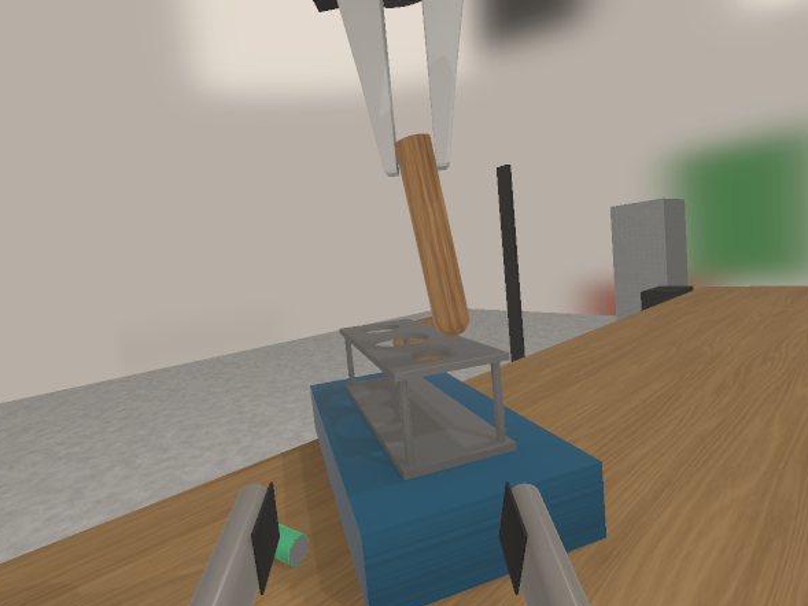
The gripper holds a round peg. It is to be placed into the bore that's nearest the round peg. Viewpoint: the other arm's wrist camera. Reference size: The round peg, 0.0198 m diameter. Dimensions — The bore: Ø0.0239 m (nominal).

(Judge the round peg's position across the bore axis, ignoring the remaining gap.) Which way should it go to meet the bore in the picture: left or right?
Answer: Left
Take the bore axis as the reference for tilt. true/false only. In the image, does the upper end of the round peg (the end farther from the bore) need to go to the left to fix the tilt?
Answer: false
